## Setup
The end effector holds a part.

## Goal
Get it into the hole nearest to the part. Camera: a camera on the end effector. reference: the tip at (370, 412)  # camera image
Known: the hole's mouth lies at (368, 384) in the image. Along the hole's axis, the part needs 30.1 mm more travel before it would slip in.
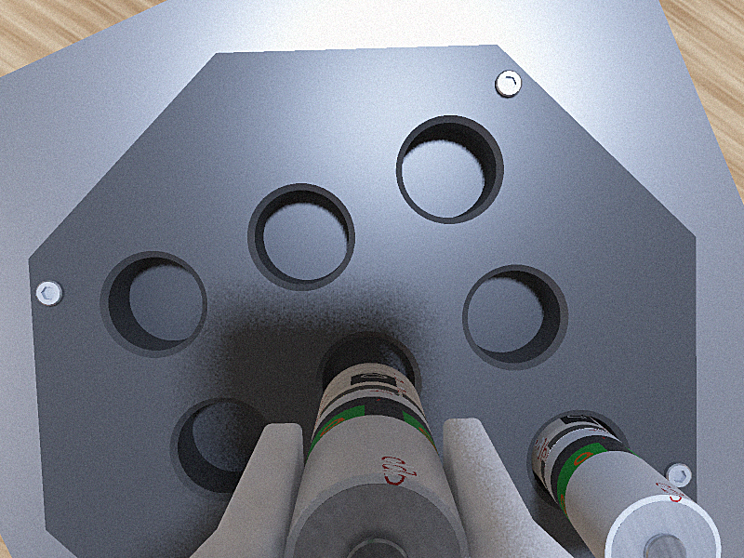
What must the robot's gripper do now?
It's lined up and straight, so slide it straight in.
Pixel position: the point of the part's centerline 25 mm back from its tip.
(372, 448)
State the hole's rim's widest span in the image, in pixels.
94
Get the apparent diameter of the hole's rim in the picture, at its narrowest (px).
92
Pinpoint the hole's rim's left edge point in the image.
(321, 384)
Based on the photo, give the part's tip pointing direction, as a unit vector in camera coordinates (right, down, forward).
[-0.01, -0.06, 1.00]
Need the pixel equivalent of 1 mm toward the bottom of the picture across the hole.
4.0
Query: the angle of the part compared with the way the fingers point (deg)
10
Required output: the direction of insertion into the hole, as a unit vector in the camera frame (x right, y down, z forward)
[-0.01, -0.07, 1.00]
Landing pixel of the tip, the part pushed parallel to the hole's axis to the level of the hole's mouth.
(369, 382)
